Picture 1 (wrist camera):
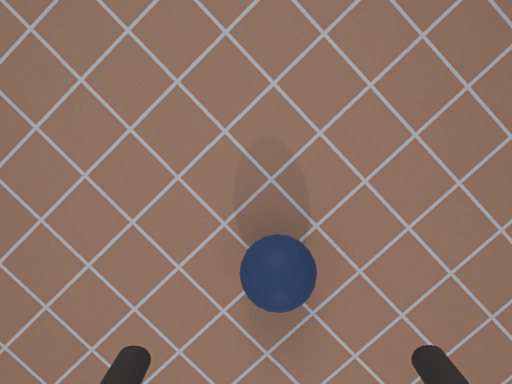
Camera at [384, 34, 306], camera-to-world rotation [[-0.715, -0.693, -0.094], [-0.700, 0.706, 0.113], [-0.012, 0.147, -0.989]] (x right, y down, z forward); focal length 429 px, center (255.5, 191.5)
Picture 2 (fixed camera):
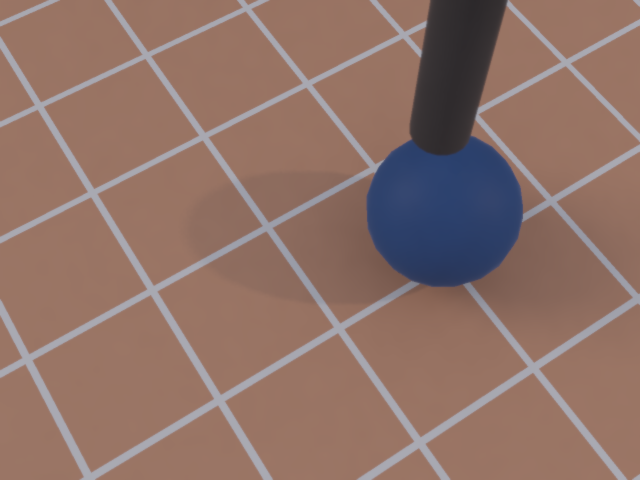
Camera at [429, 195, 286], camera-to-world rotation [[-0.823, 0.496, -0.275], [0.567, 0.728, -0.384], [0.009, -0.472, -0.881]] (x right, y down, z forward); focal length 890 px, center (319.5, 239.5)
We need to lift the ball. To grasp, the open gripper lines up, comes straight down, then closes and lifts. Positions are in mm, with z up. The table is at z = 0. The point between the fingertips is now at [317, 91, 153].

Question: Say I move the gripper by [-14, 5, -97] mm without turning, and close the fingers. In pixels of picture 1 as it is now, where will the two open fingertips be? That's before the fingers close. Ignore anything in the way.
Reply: [203, 295] and [365, 294]

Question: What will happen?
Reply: The fingers miss it, and close on air.

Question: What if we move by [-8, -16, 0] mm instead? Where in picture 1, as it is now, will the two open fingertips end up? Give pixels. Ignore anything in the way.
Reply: [195, 343] and [456, 342]
